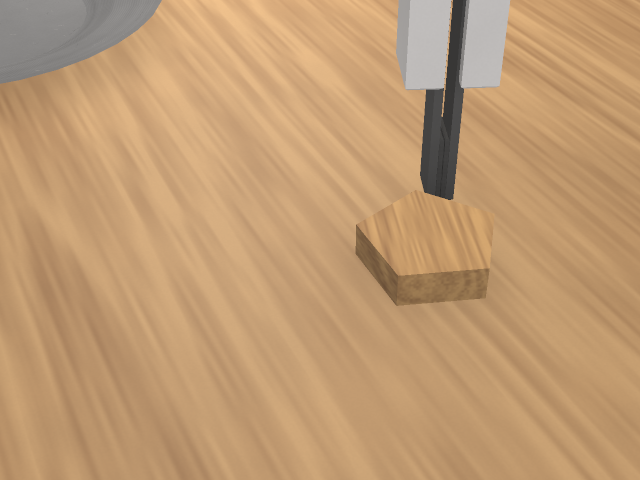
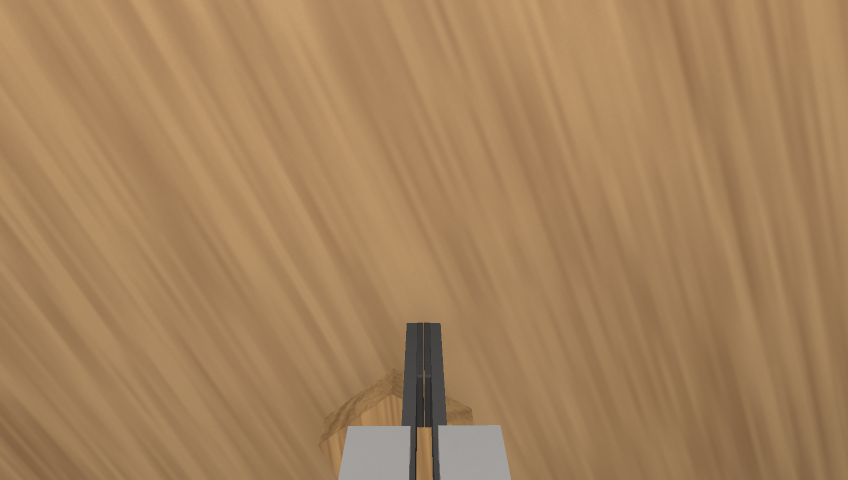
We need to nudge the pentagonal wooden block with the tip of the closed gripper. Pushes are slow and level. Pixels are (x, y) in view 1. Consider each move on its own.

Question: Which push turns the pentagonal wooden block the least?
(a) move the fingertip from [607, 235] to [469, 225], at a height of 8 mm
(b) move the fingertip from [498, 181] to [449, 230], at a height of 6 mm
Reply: (b)

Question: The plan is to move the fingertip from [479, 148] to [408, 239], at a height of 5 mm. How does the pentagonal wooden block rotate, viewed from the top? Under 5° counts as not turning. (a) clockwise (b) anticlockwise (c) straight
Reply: b

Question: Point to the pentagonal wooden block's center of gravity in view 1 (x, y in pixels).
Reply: [429, 247]

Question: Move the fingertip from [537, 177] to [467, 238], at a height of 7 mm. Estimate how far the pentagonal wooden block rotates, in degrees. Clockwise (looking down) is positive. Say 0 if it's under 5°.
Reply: 19

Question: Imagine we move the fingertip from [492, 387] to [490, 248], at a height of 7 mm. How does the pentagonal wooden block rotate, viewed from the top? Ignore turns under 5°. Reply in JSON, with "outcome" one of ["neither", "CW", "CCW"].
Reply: {"outcome": "CCW"}

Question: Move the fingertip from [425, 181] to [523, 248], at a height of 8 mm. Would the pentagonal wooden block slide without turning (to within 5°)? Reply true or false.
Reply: false
